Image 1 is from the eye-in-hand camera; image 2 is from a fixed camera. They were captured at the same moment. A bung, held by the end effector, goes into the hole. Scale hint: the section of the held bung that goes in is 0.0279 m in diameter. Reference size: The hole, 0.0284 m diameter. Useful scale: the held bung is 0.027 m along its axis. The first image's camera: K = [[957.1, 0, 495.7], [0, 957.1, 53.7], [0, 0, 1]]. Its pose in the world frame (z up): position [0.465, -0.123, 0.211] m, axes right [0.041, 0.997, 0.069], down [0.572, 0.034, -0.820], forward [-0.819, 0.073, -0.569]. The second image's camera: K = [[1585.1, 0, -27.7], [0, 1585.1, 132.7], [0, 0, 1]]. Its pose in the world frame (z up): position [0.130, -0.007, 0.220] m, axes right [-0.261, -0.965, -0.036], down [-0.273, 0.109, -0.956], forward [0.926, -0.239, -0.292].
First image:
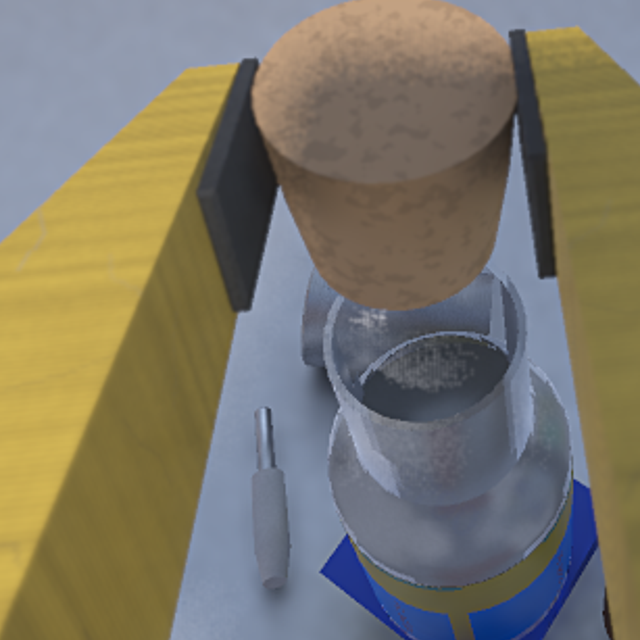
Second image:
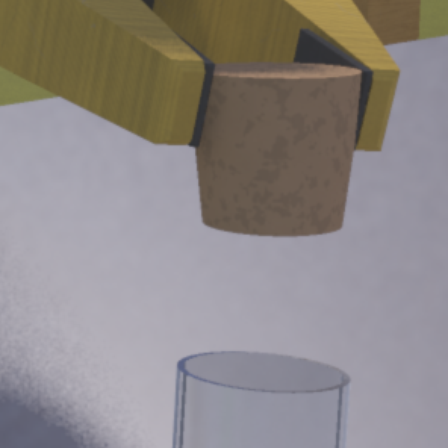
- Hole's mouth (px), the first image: [425, 330]
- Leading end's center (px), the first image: [403, 227]
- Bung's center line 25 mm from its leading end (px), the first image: [388, 94]
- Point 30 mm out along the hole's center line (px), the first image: [400, 214]
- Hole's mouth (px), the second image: [262, 371]
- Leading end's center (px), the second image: [271, 222]
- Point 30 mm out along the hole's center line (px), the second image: [272, 206]
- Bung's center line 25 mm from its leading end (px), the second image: [275, 83]
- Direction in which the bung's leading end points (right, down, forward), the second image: [0.00, 0.99, 0.14]
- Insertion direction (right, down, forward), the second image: [-0.04, 0.99, 0.09]
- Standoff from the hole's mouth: 27.0 mm
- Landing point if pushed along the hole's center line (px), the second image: [262, 371]
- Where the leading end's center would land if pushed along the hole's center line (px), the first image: [425, 330]
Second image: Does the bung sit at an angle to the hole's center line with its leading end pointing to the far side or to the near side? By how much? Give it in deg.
Far side, 3°
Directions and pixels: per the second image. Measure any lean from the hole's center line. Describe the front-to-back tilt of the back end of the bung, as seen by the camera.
Leaning toward the camera
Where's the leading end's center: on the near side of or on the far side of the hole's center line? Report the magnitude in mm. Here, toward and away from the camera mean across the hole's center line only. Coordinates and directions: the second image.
0.0 mm
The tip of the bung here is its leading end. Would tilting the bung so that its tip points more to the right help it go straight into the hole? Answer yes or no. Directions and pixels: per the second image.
no
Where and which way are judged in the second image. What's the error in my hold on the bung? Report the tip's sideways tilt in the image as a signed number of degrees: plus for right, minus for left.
2°
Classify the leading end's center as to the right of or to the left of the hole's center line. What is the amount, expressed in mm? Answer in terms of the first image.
0.0 mm
